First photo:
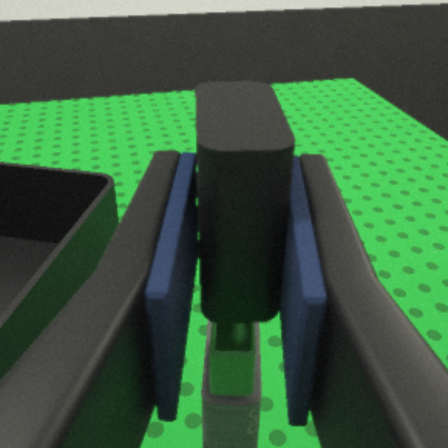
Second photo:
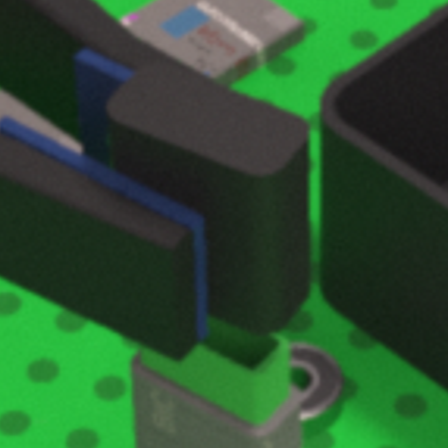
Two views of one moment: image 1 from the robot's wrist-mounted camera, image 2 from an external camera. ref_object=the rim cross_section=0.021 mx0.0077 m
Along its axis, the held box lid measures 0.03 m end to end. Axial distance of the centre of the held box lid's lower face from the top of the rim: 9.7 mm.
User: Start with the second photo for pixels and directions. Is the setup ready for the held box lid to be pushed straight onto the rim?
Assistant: No. Twist the held box lid 6 degrees clockwise, as seen from its back end. Then guide it straight on.

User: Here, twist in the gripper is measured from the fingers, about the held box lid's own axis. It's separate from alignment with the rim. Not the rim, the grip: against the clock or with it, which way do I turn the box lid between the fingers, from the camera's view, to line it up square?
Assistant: with

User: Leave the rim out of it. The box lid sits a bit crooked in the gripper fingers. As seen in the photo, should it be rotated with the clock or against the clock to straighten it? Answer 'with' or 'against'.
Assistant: with

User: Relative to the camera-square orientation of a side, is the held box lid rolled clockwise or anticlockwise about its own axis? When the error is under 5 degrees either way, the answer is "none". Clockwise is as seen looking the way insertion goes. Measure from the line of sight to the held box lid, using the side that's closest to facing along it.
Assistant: Clockwise
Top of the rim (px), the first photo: [233, 311]
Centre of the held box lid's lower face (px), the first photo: [235, 269]
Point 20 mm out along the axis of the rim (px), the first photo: [236, 221]
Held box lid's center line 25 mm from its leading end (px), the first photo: [238, 139]
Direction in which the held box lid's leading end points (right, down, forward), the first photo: [-0.01, 0.86, 0.51]
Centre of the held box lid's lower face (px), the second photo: [213, 279]
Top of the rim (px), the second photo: [213, 327]
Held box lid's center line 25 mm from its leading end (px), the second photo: [209, 143]
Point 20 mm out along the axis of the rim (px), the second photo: [209, 222]
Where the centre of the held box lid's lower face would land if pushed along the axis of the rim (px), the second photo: [215, 328]
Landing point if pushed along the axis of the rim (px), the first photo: [234, 309]
